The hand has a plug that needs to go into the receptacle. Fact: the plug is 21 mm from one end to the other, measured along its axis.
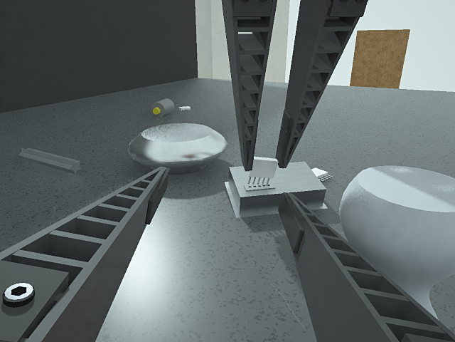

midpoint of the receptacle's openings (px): (259, 185)
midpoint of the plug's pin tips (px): (257, 184)
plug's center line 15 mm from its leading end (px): (262, 166)
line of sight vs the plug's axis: 61°
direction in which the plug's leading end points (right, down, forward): [-0.21, 0.86, 0.47]
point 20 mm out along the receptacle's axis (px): (261, 162)
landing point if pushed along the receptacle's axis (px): (257, 186)
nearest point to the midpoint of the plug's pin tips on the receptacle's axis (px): (259, 184)
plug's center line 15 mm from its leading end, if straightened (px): (259, 166)
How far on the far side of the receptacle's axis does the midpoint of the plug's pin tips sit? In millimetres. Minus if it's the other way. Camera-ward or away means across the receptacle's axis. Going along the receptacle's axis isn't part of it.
-1.0
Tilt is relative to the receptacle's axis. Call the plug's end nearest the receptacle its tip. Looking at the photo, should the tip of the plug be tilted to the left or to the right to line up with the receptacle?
To the right.
